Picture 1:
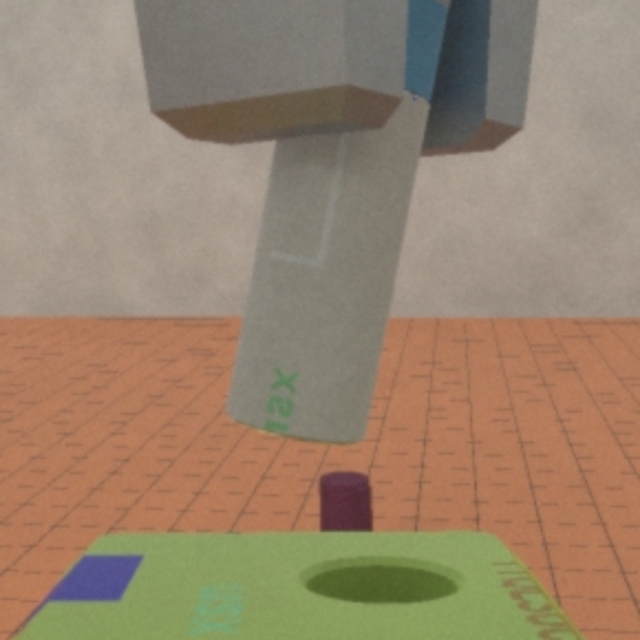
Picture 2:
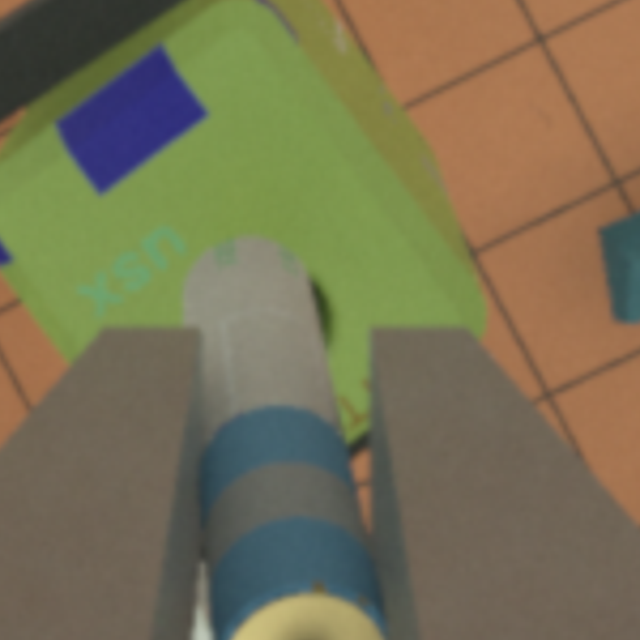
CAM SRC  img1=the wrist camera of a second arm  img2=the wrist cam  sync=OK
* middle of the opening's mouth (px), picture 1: (381, 578)
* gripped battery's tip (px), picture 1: (294, 428)
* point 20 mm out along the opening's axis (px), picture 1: (378, 300)
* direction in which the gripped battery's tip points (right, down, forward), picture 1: [-0.18, 0.98, 0.06]
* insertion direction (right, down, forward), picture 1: [0.01, 1.00, 0.03]
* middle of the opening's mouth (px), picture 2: (271, 327)
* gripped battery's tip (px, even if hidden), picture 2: (246, 294)
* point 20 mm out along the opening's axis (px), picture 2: (269, 416)
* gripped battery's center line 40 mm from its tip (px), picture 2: (298, 623)
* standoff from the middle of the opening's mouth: 11 mm
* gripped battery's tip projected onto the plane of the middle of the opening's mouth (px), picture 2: (249, 256)
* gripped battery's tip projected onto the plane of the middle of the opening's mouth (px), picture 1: (296, 570)
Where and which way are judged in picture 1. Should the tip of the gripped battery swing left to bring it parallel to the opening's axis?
no
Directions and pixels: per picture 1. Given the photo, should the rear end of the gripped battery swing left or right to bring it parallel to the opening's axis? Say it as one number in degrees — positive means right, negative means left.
-11
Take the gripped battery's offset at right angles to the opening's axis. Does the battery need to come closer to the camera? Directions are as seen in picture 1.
Yes.
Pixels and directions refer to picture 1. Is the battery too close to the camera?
No.
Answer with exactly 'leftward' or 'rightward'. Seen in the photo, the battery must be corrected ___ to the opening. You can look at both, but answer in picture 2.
rightward
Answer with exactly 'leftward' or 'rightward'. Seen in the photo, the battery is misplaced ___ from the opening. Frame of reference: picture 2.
leftward
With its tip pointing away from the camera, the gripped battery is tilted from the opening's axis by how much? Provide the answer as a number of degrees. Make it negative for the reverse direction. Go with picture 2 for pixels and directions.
-10
